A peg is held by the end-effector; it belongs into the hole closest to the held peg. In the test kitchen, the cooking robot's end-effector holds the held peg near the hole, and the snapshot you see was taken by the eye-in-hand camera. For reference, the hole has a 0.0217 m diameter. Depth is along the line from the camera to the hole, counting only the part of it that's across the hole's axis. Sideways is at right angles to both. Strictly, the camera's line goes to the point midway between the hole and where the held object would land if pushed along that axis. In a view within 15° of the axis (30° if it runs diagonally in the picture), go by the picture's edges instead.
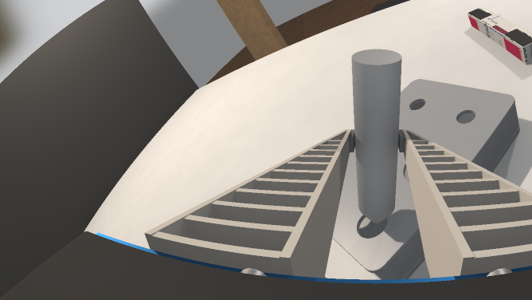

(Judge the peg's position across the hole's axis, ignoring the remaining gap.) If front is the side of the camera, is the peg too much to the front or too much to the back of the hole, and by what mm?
Too much to the front, 2.7 mm.

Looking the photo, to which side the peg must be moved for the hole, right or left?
Left

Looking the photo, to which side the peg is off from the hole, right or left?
Right

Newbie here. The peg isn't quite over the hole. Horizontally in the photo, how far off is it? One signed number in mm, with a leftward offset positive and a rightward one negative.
-4.0 mm

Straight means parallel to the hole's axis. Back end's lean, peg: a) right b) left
a
